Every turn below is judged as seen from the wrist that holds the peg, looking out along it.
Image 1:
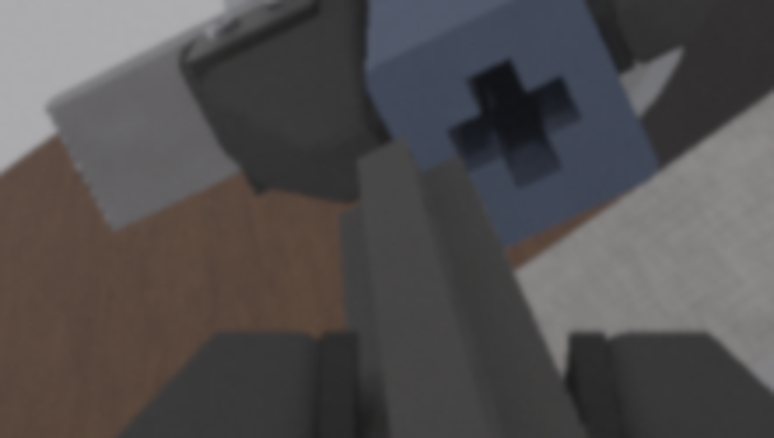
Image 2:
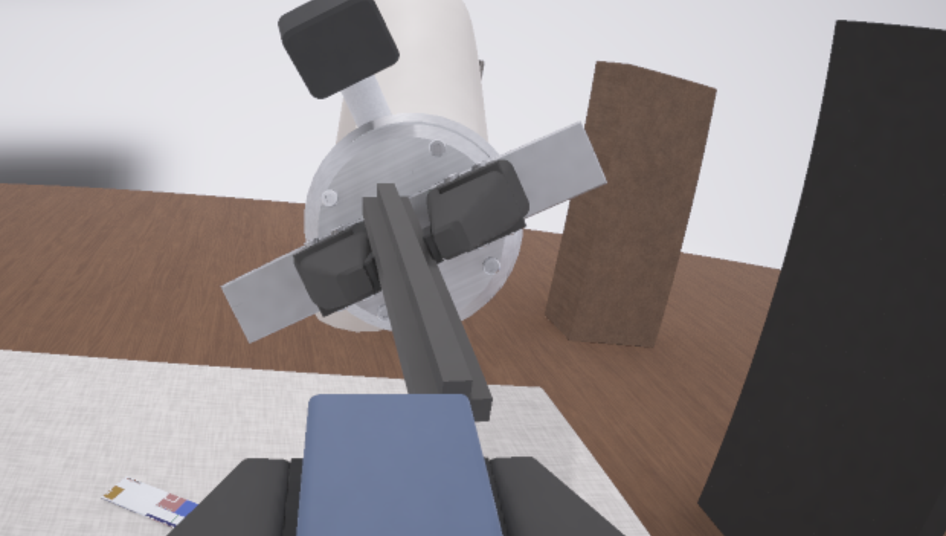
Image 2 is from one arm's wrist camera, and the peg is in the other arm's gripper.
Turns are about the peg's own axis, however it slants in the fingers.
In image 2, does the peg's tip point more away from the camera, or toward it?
toward

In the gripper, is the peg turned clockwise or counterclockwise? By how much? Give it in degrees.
26.9° counterclockwise

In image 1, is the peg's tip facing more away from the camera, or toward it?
away

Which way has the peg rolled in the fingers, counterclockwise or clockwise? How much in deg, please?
26.9° counterclockwise
